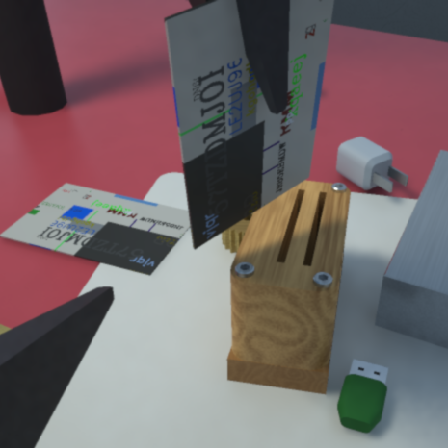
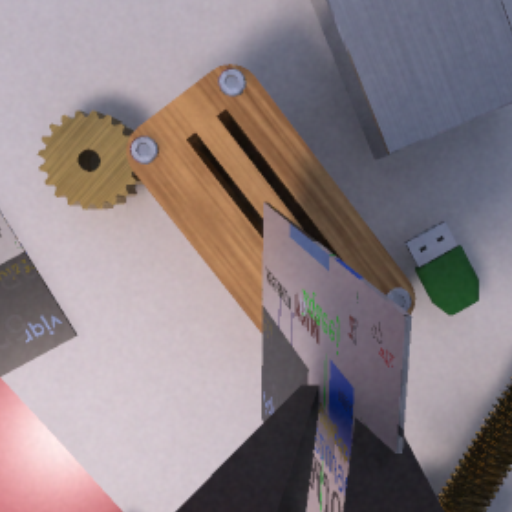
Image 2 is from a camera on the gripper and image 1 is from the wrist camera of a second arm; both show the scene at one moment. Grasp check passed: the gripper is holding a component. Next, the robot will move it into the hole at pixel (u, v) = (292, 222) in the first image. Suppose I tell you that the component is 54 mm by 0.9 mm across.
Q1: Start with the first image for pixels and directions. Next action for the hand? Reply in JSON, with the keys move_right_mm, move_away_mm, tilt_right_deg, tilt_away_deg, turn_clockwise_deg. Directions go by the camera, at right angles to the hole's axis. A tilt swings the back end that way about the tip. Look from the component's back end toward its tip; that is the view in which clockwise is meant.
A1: {"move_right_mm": 14.5, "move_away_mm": 15.5, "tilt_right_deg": -1, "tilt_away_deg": 20, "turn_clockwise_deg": -38}
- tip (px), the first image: (254, 210)
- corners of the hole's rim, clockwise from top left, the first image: (298, 189), (305, 190), (284, 263), (276, 261)
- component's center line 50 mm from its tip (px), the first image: (257, 101)
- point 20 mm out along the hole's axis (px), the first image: (294, 177)
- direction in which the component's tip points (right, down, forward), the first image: [-0.08, 0.60, 0.79]
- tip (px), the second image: (264, 314)
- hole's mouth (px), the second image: (261, 226)
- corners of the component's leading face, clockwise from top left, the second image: (263, 207), (266, 207), (264, 413), (261, 413)
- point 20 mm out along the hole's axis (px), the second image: (255, 224)
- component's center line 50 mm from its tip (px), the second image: (322, 399)
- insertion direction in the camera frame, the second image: [-0.07, -0.09, 0.99]
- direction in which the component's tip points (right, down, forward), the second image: [-0.33, -0.30, 0.90]
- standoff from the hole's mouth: 13.9 mm
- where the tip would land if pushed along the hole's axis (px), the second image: (267, 309)
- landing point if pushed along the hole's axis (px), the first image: (254, 242)

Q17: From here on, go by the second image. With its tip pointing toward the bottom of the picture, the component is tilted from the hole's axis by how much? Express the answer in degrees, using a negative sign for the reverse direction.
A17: -12.3

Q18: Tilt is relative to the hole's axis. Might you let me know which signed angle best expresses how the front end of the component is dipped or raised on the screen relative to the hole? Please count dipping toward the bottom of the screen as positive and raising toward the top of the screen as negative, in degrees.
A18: -12.3°
